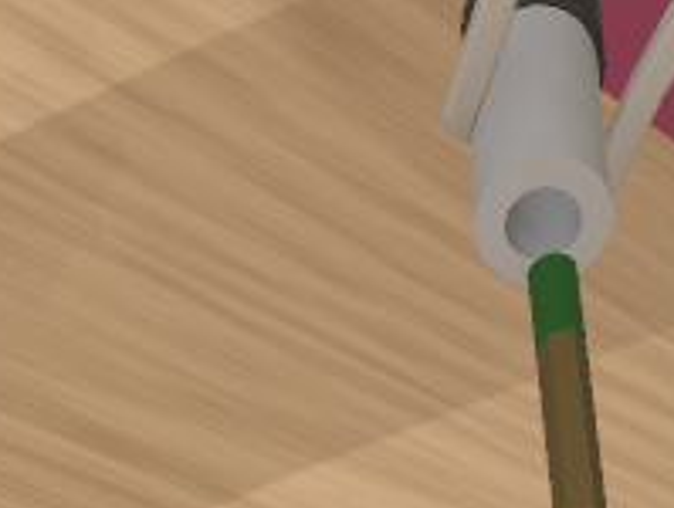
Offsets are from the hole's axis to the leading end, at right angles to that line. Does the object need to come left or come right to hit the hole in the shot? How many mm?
Left, 0.9 mm

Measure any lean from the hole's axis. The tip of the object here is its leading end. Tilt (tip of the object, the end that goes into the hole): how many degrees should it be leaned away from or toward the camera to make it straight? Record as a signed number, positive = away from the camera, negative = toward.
11°

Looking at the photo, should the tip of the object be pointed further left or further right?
It should be pointed further right.

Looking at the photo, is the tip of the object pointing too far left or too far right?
It's pointing too far left.

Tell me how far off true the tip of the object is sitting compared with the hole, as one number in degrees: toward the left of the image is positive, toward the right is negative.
2°

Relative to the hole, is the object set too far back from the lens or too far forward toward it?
Too far forward toward the lens, 2.4 mm.

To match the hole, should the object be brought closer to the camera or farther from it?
Farther
